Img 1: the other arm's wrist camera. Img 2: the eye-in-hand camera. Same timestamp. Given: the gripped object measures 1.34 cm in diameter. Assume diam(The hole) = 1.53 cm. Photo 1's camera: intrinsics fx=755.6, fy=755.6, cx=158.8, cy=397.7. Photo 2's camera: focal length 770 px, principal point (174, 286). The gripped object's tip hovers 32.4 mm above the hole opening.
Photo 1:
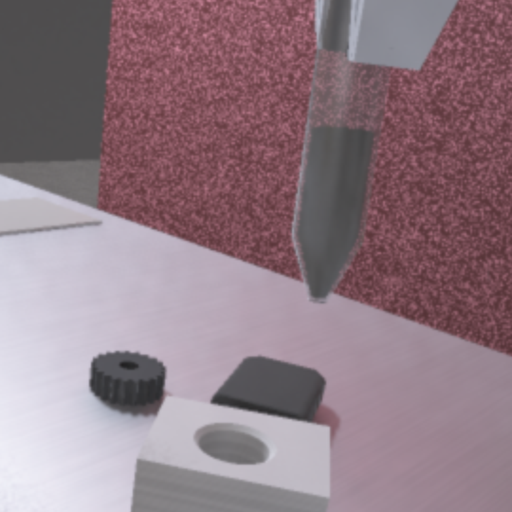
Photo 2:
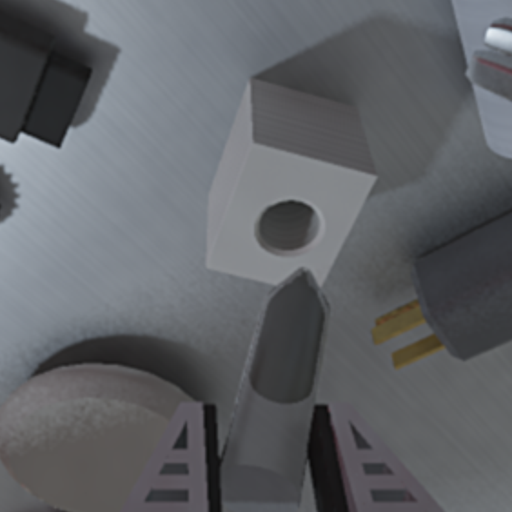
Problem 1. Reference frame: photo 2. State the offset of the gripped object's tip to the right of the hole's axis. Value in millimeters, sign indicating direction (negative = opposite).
2.1

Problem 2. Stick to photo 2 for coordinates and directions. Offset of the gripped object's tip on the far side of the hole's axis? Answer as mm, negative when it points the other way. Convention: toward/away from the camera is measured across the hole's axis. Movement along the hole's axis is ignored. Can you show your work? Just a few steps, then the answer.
Photo 2: leading end at (304, 273), hole at (289, 228)
Photo 1: leading end at (317, 301), hole at (234, 442)
Let g be the gap along the axis, d the offset away from photo 2's camera, and s the offset to the right in photo 2
s ≈ 2.1 mm
In photo 2 it looks 9.6 mm out along the axis: 0.57 g + 0.82 d - 0.01 s = 9.6
In photo 1 it looks 29.8 mm out along the axis: 0.88 g - 0.19 d - 0.43 s = 29.8
Solving: g = 32.5 mm, d = -10.9 mm
Answer: -10.9

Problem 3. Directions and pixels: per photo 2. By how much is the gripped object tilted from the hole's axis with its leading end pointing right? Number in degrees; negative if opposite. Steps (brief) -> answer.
Leading end at (304, 273)
50 mm back along its center line: (262, 463)
If it were straight, that would be at (328, 471)
The difference has a component of 64.2 px left
At about 6.42 px/mm, that's 64.2 / 6.42 = 10.0 mm
Its back end leans asin(10.0 / 50) = 12° that way, so its leading end points right
Answer: 12

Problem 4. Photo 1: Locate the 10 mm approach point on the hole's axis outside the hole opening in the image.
(242, 400)

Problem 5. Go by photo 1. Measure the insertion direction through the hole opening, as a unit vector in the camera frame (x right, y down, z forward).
[-0.11, 0.89, 0.44]

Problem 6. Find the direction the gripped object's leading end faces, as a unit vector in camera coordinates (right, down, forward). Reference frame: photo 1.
[-0.09, 0.96, 0.25]

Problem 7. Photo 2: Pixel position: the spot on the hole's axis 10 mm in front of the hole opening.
(292, 252)

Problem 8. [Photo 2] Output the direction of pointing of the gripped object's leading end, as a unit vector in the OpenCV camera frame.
[0.26, -0.61, 0.75]

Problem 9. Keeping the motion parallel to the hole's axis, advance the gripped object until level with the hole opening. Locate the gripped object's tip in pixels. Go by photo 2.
(293, 190)

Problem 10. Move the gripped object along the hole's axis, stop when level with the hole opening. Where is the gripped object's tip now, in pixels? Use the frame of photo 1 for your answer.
(286, 446)

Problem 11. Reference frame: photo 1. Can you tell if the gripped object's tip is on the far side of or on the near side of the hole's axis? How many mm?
3.0 mm to the far side
